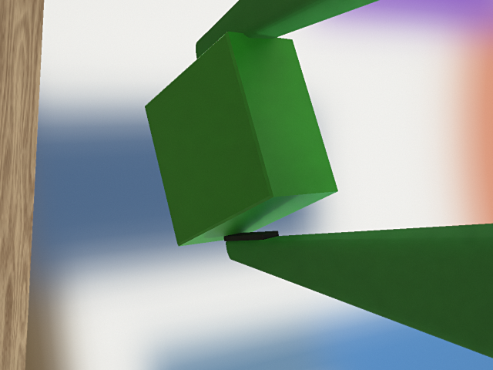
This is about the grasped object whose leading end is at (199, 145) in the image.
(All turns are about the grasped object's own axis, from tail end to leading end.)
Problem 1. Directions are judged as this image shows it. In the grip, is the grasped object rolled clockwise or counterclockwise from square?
Counterclockwise

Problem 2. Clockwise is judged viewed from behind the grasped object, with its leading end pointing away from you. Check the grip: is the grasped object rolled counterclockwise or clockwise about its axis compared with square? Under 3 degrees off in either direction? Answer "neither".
Clockwise

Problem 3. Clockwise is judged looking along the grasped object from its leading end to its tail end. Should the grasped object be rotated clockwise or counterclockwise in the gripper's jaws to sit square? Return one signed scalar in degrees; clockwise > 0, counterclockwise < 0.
14

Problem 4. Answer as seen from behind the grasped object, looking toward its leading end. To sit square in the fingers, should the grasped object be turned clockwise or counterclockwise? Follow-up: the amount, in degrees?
Counterclockwise, 14 degrees
